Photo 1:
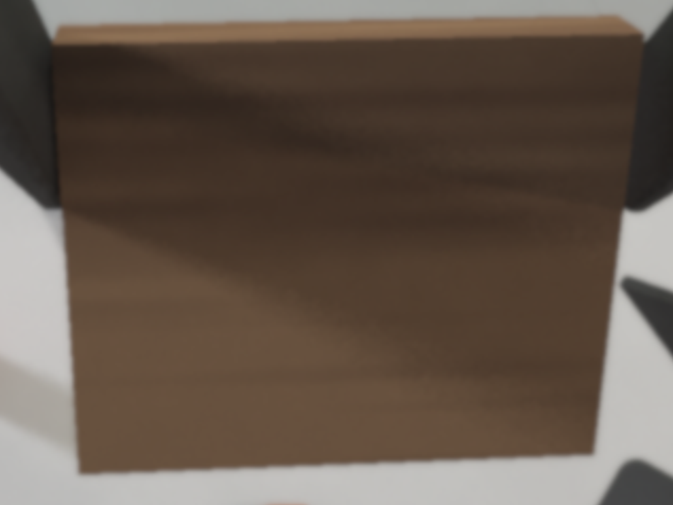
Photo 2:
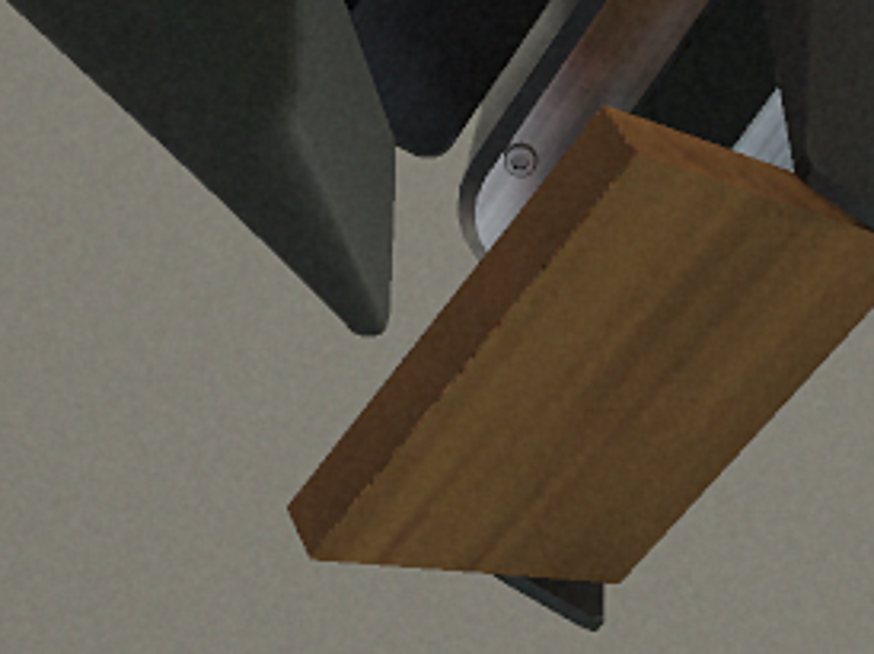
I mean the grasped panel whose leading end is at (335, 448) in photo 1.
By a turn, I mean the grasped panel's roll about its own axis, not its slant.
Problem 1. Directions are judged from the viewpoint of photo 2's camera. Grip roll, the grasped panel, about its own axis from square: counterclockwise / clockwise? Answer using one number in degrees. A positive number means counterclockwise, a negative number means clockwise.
-4
